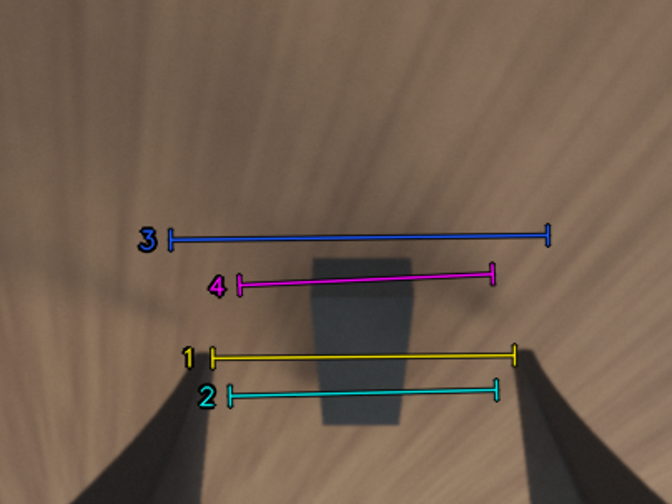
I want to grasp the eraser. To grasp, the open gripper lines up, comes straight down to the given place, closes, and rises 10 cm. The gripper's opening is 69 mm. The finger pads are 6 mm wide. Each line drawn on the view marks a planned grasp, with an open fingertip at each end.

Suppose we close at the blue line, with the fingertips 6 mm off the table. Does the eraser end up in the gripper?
No
